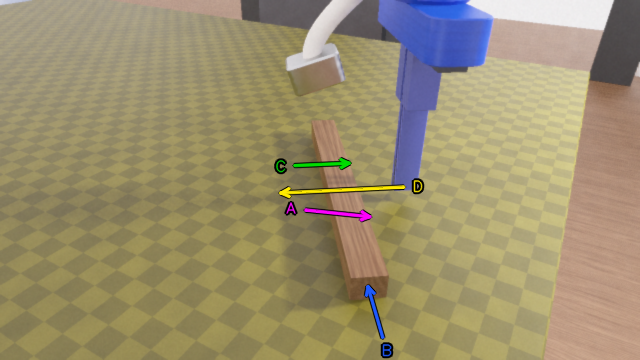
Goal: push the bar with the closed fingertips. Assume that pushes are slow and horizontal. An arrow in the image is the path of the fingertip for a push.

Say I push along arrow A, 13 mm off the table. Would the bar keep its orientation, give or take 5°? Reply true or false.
false
